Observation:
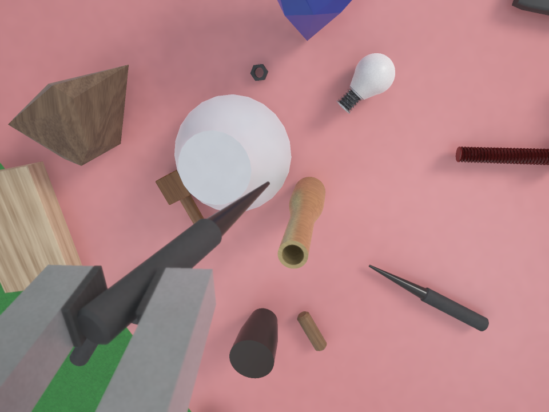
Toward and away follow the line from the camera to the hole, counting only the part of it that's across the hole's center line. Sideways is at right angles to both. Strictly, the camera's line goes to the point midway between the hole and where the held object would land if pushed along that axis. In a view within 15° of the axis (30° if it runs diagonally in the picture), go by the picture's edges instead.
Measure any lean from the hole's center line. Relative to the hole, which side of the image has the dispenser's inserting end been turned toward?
Right
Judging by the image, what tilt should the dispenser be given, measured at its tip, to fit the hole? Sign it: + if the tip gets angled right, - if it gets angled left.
-13°
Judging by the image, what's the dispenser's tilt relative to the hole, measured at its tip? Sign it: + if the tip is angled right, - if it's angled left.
13°
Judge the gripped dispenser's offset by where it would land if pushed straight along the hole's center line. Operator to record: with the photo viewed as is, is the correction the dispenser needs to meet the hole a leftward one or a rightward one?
Rightward
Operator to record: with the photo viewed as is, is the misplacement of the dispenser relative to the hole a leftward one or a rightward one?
Leftward
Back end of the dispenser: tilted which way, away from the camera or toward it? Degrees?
Away from the camera, 14°
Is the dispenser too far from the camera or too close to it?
Too close to the camera, by 27.9 mm.
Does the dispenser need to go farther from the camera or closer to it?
Farther from the camera, by 27.9 mm.
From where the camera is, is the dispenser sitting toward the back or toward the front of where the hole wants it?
front
